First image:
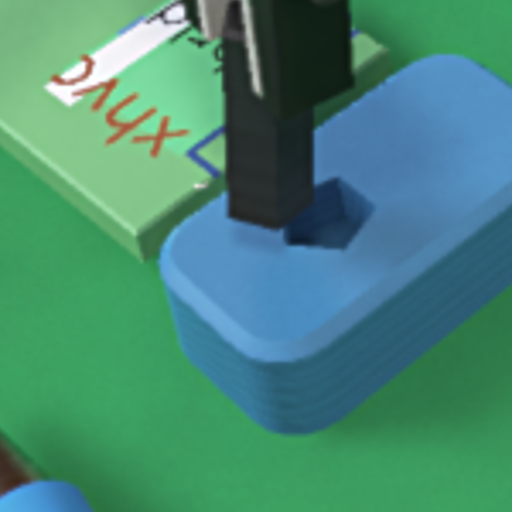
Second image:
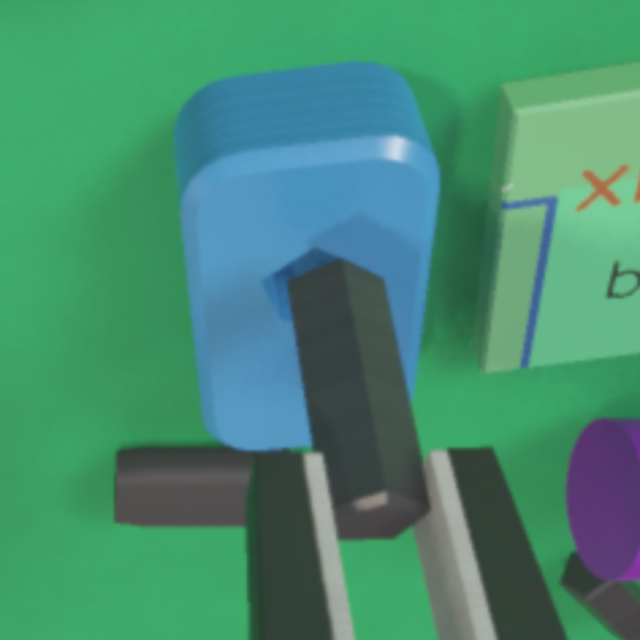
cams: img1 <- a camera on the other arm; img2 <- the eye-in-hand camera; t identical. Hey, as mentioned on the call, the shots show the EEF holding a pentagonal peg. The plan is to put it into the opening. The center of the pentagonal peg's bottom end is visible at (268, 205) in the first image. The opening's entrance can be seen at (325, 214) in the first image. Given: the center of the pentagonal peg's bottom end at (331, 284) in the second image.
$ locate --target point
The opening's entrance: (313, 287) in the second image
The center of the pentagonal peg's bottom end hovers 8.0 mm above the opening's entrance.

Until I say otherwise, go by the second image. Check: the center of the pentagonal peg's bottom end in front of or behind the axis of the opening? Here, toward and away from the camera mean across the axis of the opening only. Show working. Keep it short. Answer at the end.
The second image: leading end at (331, 284), opening at (313, 287)
The first image: leading end at (268, 205), opening at (325, 214)
Let g be the gap along the axis, d the offset away from the second image's camera, and s the offset to the right in the second image
s ≈ 2.3 mm
In the second image it looks 0.0 mm out along the axis: 0.71 g + 0.7 d - 0.01 s = 0.0
In the first image it looks -7.7 mm across the axis (right is positive): 0.76 d - 0.65 s = -7.7
Solving: g = 8.1 mm, d = -8.2 mm
So: In front
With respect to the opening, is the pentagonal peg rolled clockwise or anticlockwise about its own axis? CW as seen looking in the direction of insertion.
Clockwise
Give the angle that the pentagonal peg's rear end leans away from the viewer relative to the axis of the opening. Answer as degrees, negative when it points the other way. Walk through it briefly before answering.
If it were straight, the pentagonal peg would be seen about 45° from end-on
It's seen about 55° from end-on
Its rear end leans 55 - 45 = 10° away from the viewer, so its leading end points toward the viewer
So: 10
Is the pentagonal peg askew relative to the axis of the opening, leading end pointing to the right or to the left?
Right
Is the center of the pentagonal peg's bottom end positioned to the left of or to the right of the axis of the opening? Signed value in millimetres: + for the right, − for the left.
2.3
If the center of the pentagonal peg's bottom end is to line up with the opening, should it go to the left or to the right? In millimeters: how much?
Left, 2.3 mm
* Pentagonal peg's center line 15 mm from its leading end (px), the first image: (266, 123)
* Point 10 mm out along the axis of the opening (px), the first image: (316, 167)
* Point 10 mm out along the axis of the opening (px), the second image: (324, 340)
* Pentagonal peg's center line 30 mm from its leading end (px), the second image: (370, 496)
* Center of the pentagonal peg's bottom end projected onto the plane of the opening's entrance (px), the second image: (322, 241)
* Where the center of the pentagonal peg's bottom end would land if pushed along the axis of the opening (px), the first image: (276, 243)
